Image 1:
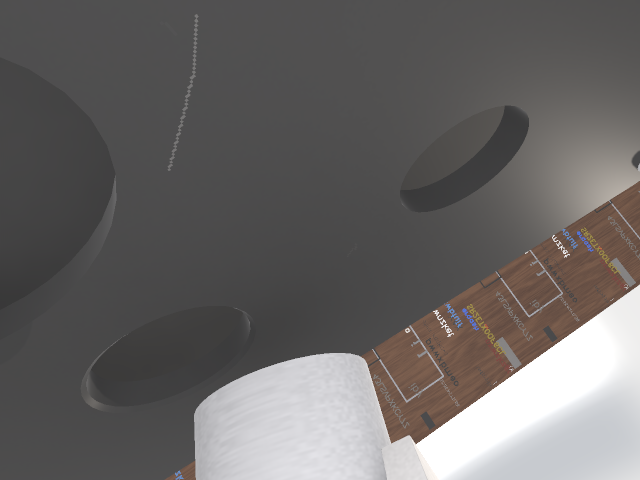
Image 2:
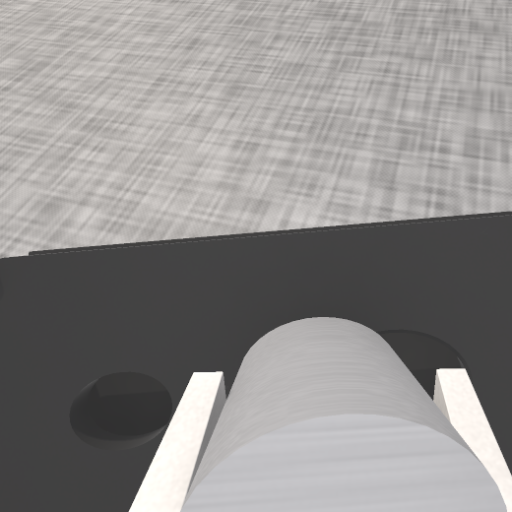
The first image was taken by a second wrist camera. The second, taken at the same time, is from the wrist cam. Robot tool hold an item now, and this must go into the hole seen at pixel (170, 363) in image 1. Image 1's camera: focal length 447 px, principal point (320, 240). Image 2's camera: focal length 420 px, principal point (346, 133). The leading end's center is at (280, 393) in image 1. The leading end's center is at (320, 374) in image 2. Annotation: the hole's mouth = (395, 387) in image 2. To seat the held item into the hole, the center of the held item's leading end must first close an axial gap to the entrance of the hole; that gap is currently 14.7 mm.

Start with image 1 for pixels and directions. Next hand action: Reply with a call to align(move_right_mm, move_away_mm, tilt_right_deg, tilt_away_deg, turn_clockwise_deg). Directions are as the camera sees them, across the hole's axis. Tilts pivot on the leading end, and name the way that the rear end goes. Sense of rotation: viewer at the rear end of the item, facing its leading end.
align(-20.1, 2.3, 6, -5, -4)
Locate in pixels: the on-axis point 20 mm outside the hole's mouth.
(181, 456)
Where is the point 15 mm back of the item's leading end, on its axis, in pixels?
(293, 475)
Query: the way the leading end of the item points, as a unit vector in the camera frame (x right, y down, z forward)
[-0.21, -0.73, 0.65]
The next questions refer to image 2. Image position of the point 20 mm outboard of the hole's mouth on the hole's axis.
(404, 423)
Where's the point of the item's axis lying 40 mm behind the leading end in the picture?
(335, 470)
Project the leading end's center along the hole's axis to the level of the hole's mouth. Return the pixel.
(324, 354)
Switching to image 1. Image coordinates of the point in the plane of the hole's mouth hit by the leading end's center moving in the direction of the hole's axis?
(263, 334)
